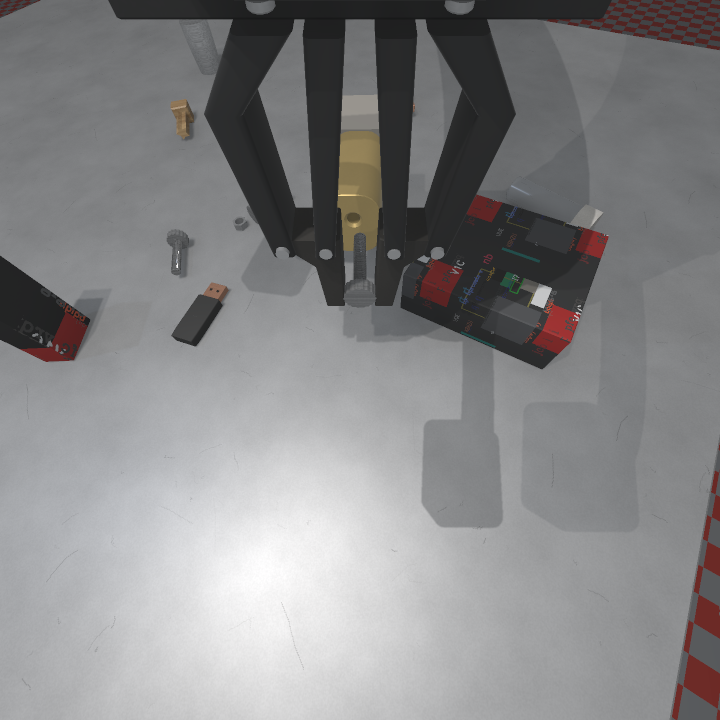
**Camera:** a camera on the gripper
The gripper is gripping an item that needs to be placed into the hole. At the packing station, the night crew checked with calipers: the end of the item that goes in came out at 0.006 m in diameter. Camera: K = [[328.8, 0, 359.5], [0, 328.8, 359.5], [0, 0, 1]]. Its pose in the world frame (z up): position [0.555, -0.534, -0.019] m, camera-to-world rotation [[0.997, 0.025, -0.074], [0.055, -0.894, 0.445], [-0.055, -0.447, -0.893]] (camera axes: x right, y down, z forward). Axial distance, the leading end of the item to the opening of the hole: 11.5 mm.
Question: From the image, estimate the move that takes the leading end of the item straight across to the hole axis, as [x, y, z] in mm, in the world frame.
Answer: [-4.1, 0.1, 0.0]
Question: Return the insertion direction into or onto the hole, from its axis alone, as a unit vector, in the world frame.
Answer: [0.02, 1.00, 0.00]
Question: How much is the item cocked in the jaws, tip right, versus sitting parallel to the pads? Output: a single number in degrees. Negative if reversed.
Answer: 0
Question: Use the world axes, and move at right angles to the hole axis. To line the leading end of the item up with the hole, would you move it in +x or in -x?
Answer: -x
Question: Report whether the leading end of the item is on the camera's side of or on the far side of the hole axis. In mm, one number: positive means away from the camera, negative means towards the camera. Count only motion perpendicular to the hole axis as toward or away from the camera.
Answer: -0.7
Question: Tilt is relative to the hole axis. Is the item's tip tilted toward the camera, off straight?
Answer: Yes.
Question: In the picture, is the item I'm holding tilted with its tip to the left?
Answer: Yes
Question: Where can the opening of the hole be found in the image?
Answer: (353, 220)
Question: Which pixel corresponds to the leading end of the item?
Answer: (359, 236)
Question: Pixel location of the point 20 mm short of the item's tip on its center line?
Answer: (359, 270)
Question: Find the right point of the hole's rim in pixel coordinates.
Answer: (359, 220)
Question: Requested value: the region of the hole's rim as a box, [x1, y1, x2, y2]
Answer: [346, 214, 359, 225]
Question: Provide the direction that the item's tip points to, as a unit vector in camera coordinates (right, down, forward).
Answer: [0.00, -0.92, 0.40]
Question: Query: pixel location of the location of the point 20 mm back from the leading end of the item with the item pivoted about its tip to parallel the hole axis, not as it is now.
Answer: (356, 269)
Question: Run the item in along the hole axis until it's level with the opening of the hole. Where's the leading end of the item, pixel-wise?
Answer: (361, 220)
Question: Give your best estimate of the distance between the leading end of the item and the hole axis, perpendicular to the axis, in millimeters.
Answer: 4.1
